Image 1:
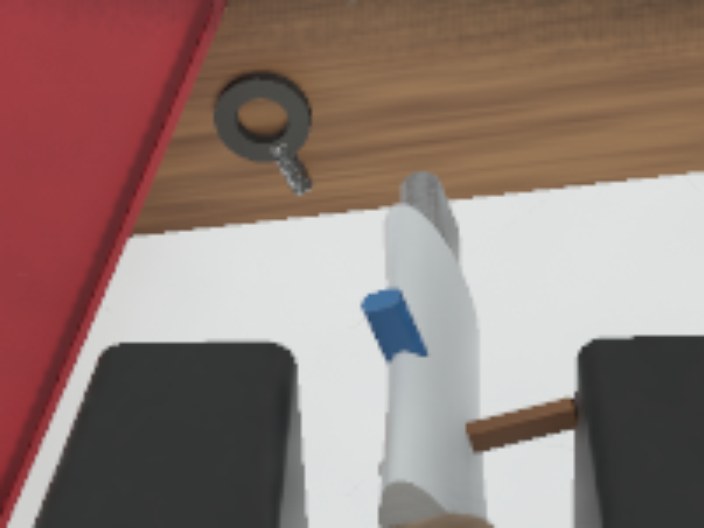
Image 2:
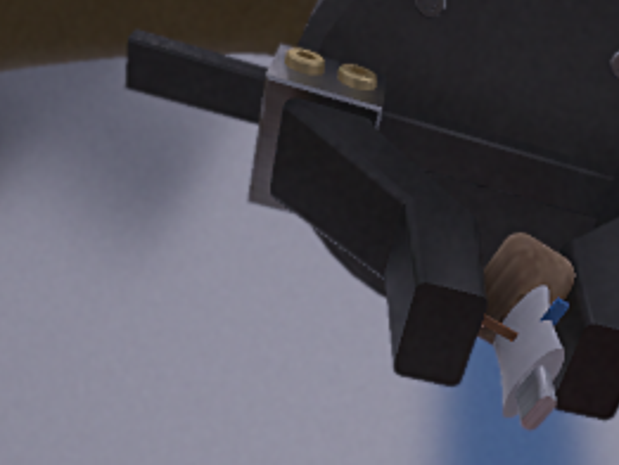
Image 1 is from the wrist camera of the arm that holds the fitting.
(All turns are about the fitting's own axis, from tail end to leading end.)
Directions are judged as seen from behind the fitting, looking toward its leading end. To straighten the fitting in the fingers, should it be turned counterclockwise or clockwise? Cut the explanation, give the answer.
clockwise

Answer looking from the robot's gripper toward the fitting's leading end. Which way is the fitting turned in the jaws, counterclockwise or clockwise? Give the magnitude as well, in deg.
17.5 deg counterclockwise

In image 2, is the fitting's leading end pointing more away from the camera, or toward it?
toward

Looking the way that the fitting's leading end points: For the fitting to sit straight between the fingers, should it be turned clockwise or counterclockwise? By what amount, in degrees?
17.5 deg clockwise
